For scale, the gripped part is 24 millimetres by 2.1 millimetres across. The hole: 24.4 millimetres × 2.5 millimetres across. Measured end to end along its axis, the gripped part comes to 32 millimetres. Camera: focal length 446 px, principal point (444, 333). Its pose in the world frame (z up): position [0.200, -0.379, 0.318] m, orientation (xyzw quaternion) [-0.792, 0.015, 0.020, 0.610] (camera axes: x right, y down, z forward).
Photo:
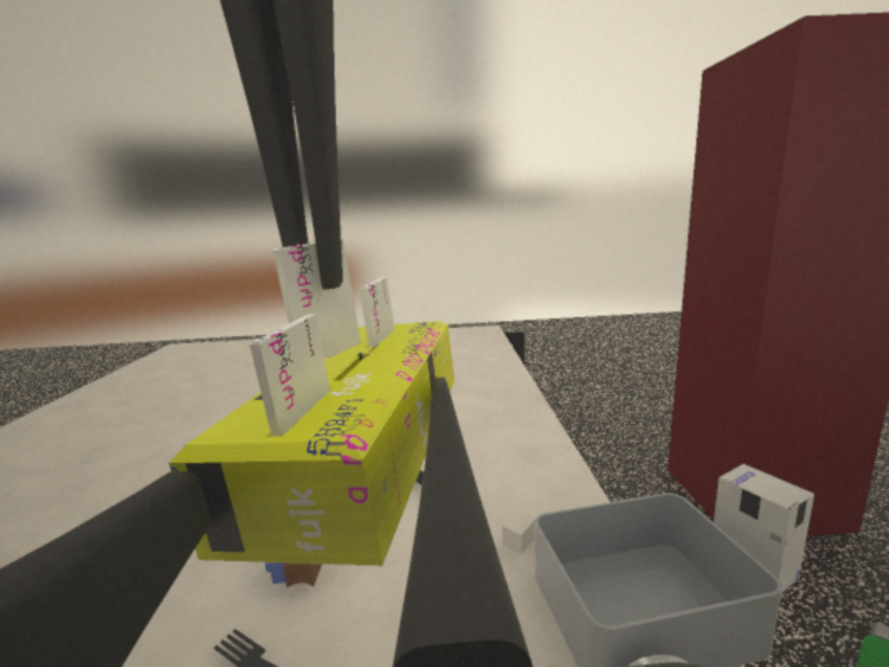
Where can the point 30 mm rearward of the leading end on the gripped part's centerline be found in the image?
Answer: (312, 251)

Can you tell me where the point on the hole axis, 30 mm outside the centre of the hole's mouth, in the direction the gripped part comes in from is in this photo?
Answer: (332, 260)

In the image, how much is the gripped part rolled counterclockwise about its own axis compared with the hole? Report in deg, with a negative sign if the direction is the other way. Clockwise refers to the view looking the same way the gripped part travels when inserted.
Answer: -19

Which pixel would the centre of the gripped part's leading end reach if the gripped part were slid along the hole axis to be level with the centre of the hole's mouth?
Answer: (334, 366)

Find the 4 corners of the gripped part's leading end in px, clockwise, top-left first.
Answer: (298, 369), (355, 343), (361, 343), (304, 370)

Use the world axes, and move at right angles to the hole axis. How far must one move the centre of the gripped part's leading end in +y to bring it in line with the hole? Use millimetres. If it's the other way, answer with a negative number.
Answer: 0

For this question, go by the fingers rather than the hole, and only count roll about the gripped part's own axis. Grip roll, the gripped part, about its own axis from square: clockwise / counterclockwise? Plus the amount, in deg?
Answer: Clockwise, 19°

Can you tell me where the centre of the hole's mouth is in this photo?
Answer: (351, 364)

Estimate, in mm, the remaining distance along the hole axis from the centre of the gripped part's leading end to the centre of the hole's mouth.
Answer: 3 mm

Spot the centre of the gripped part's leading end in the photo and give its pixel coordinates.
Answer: (332, 355)

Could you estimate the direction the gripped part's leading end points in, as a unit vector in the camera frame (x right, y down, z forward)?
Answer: [0.12, 0.96, 0.25]

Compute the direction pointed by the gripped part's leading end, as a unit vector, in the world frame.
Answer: [0.07, 0.00, -1.00]

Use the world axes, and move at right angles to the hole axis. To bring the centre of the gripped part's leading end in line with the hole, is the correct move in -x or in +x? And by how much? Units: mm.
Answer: +x, 5 mm

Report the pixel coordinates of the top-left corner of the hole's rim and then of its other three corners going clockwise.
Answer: (330, 380), (362, 351), (369, 351), (339, 379)

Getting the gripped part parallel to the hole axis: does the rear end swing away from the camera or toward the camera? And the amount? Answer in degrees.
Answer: 0°

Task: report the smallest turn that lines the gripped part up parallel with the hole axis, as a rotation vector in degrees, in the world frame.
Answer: [0, 0, 0]

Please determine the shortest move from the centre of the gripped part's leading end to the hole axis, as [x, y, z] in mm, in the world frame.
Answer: [5.2, -0.4, 0.4]
